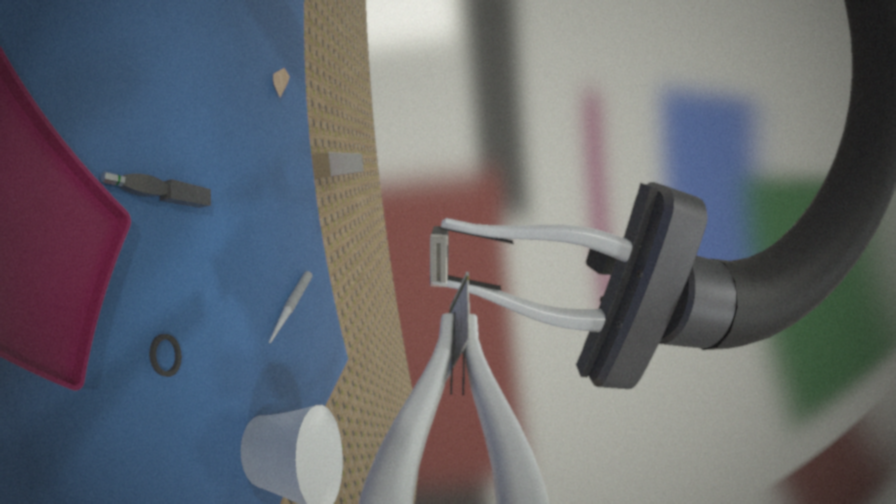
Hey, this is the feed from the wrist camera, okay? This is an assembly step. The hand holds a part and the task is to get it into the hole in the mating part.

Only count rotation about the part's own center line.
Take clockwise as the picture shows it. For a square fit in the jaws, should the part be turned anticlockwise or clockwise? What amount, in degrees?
23° anticlockwise
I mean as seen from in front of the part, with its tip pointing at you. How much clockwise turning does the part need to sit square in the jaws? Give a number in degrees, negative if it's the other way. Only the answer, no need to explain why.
23
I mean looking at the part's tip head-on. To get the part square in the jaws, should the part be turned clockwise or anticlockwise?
Clockwise
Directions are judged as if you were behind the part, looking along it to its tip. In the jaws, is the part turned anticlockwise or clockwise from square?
Clockwise
